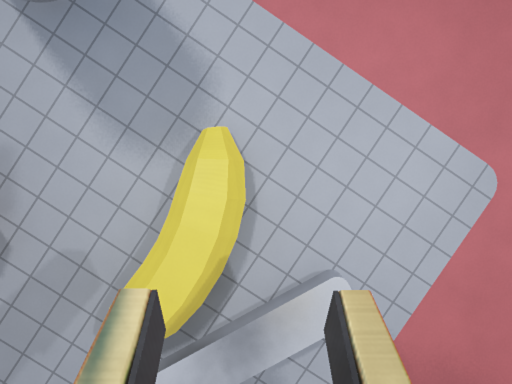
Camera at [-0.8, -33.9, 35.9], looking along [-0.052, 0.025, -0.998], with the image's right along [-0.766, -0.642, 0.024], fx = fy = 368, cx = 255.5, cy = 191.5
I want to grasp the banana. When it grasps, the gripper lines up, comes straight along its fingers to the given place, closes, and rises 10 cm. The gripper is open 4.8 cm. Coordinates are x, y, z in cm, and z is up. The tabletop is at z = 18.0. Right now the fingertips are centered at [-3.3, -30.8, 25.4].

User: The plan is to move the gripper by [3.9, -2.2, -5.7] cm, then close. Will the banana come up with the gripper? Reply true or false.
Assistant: true

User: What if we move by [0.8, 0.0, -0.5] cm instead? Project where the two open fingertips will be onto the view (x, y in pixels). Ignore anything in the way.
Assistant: [144, 285] and [303, 286]

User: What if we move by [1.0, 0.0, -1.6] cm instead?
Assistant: [150, 274] and [295, 275]
